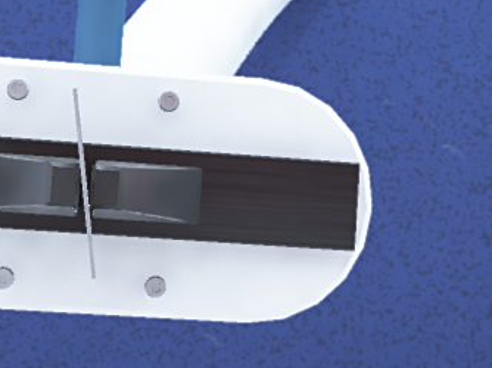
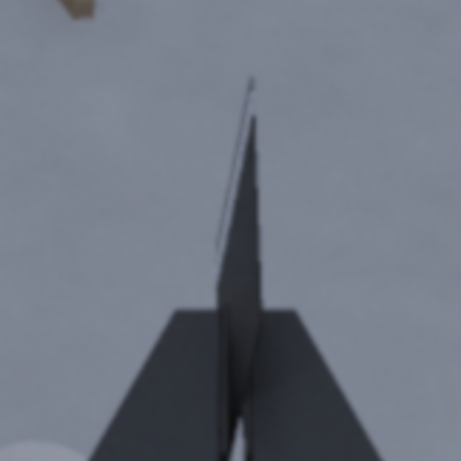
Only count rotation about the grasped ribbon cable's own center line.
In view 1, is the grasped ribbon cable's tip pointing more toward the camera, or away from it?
toward
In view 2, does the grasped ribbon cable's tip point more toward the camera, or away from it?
away
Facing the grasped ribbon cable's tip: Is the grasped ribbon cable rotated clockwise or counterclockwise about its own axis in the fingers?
counterclockwise
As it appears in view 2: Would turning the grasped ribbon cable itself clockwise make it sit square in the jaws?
no
